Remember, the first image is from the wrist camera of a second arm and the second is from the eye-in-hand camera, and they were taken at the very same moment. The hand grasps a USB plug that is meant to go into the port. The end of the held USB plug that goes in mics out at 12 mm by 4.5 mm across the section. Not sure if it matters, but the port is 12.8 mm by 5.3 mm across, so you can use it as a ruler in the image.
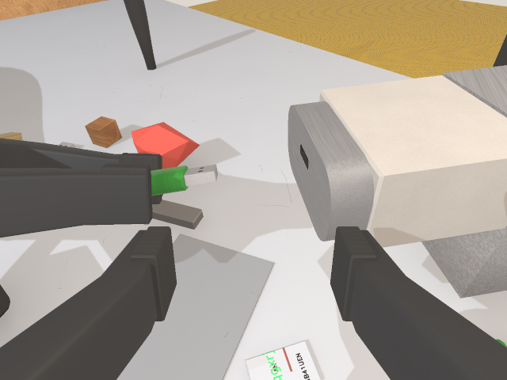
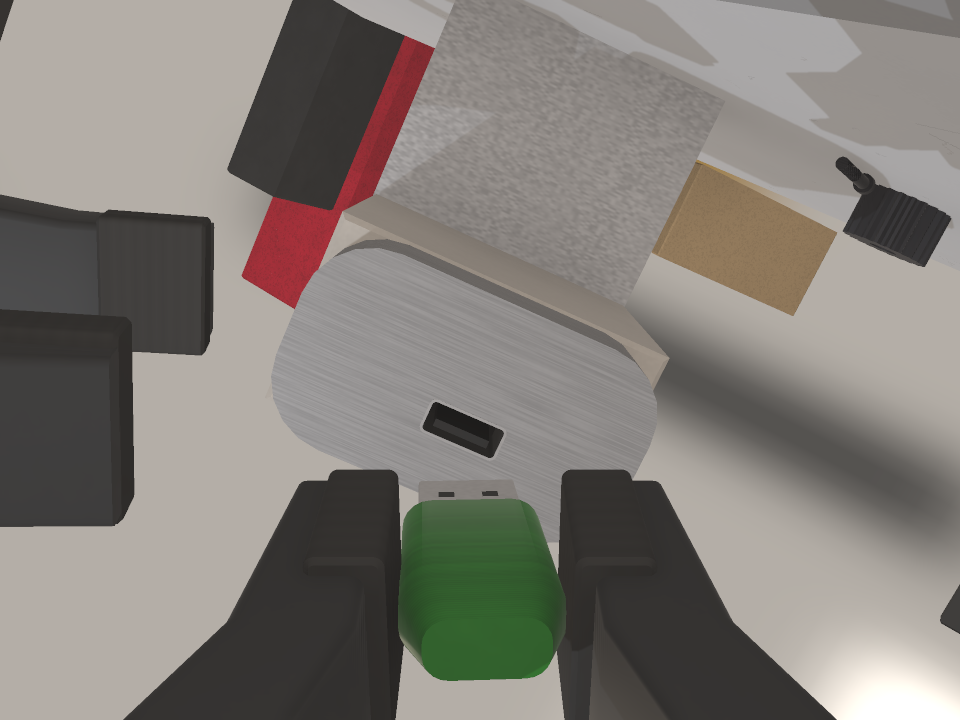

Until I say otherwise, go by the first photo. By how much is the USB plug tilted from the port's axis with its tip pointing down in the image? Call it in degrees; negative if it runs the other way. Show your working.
Tip at (216, 172)
20 mm back along its center line: (167, 180)
If it were straight, that would be at (166, 179)
The difference has a component of 1.0 px down in the image
At about 2.51 px/mm, that's 1.0 / 2.51 = 0.4 mm
Its rear end leans asin(0.4 / 20) = 1° that way, so its tip points up in the image
Final answer: -1
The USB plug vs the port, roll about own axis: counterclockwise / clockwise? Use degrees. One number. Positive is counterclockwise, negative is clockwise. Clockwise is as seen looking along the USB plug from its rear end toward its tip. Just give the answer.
24
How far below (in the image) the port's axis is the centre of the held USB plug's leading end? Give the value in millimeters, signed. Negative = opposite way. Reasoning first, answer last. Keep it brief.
Tip at (216, 172), port at (304, 156)
Gap along the axis ≈ 36.0 mm
Pushed straight in, it lands at (304, 160)
Its miss has a component of 4.3 px down in the image
Scale that way ≈ 2.46 px/mm
Offset = 4.3 / 2.46 = 1.7 mm
Final answer: 1.7
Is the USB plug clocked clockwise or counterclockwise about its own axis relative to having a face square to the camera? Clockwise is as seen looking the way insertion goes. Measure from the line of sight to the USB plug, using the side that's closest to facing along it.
Clockwise
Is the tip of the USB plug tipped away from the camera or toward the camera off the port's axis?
Toward
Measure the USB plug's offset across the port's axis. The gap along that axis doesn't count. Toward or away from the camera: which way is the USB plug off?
Away from the camera
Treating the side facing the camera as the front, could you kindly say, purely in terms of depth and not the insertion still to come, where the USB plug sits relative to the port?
Behind it
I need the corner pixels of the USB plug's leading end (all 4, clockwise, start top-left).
(216, 164), (218, 174), (216, 182), (214, 170)
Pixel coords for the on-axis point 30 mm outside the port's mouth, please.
(230, 166)
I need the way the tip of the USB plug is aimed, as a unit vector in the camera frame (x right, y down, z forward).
[0.99, -0.15, 0.01]
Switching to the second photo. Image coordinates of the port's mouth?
(463, 430)
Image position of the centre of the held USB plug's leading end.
(466, 496)
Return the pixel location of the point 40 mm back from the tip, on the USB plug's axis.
(487, 645)
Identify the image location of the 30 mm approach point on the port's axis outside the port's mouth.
(459, 495)
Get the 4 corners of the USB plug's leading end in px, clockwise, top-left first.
(418, 480), (513, 478), (513, 512), (419, 514)
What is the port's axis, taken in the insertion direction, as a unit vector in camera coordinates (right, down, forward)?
[0.00, -0.22, 0.98]
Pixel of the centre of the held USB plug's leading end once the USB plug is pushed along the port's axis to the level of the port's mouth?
(468, 418)
